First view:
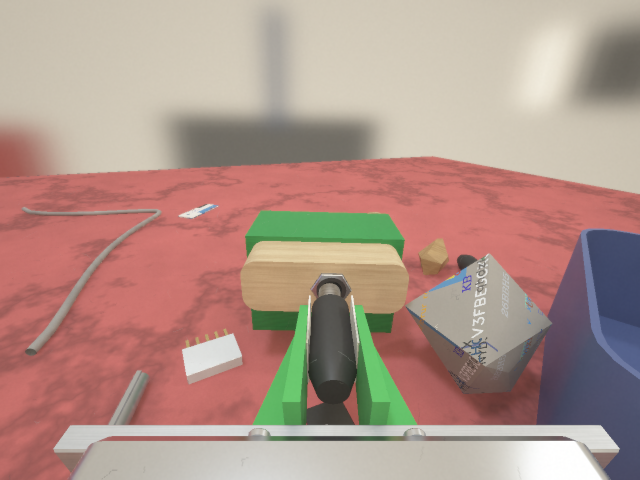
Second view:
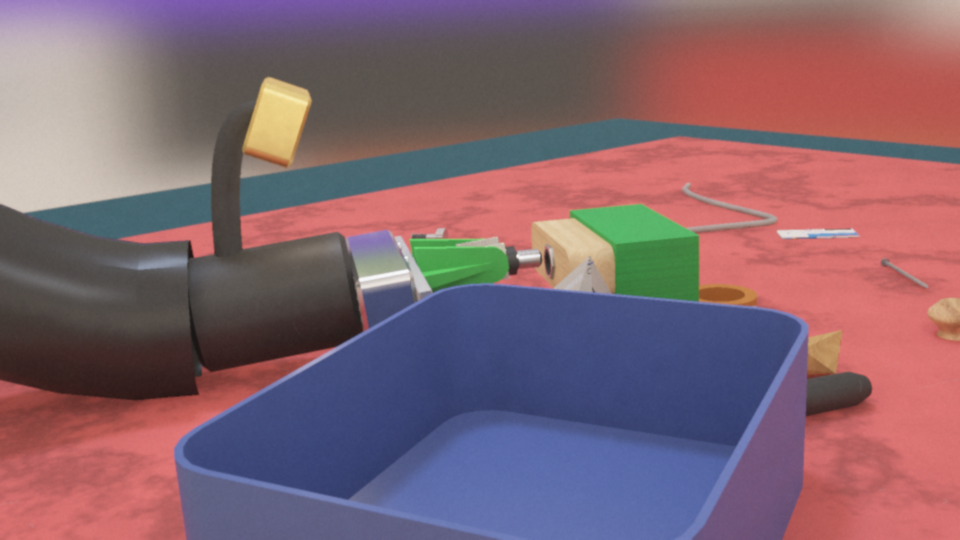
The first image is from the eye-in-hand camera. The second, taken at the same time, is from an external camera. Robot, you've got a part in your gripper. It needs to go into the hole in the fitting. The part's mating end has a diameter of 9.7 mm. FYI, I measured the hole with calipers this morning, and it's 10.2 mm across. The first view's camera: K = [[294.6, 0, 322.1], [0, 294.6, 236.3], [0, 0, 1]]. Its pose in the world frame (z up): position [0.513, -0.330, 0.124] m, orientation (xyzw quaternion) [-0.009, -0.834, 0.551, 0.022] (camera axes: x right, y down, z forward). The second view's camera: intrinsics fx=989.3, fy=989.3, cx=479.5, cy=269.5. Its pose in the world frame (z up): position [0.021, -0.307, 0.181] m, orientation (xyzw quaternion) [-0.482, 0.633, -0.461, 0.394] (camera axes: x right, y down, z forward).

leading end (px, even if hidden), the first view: (329, 290)
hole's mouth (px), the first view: (331, 290)
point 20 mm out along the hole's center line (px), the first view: (332, 318)
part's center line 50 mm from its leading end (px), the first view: (333, 384)
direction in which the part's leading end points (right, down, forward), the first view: [0.00, -0.39, 0.92]
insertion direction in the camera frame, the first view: [0.00, -0.39, 0.92]
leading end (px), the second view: (540, 257)
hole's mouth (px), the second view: (547, 261)
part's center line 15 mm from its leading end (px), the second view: (512, 260)
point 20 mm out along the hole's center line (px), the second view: (510, 265)
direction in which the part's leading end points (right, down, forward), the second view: [0.98, -0.10, 0.17]
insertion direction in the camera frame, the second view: [0.98, -0.10, 0.17]
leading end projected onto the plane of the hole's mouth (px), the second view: (547, 257)
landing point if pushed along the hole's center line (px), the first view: (329, 286)
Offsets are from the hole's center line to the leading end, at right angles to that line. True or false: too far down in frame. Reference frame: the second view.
False
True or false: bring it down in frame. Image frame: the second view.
True
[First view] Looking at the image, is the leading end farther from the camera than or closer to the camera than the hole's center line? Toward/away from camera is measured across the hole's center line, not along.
closer
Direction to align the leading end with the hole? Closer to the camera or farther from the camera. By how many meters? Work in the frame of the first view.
farther, 0.0023 m
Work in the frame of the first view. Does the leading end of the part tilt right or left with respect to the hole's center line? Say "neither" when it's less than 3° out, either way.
neither
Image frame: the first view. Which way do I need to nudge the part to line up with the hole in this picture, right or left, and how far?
Right, 0.8 mm
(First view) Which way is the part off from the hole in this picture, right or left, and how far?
Left, 0.8 mm
